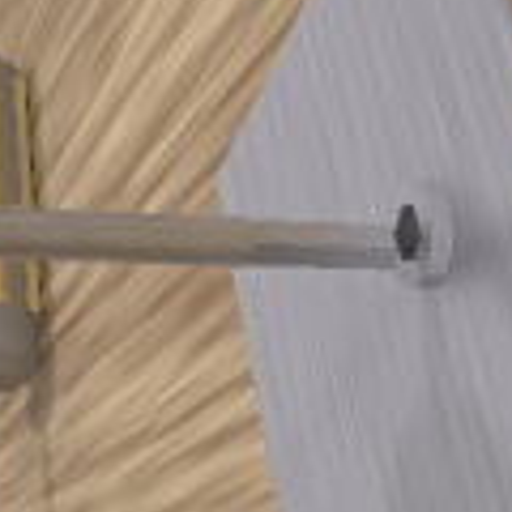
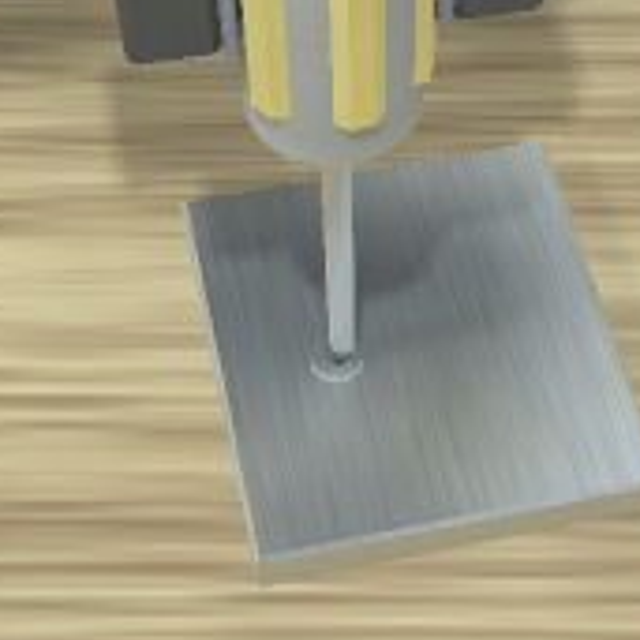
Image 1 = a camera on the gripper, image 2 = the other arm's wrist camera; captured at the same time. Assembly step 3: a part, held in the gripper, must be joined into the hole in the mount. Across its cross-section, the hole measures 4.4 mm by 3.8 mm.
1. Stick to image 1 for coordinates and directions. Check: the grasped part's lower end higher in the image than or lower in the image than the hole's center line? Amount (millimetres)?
Lower, 1 mm
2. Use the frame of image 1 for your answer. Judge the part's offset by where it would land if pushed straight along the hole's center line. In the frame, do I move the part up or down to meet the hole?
up
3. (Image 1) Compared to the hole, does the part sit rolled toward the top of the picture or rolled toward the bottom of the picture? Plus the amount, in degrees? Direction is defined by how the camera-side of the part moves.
Unclear from this view: somewhere between 25° up and 9° down. I'd look again from closer, or from another side.
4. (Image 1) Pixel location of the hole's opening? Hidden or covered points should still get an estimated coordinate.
x=407, y=233
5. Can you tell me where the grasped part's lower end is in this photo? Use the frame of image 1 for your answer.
x=389, y=247
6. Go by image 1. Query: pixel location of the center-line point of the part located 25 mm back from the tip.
x=32, y=234
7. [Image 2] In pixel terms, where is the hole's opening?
x=336, y=354
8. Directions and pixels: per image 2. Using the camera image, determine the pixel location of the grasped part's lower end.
x=342, y=345
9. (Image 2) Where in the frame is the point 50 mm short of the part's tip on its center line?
x=333, y=103
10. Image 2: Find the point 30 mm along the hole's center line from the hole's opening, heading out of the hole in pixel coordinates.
x=331, y=221
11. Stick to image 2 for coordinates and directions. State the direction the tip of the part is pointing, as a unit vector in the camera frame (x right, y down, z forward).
[-0.01, 0.54, 0.84]
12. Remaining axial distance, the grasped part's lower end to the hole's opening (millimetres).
1 mm
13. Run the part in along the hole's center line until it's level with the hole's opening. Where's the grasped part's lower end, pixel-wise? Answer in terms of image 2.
x=342, y=349
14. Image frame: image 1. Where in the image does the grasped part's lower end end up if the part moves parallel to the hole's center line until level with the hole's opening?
x=405, y=247
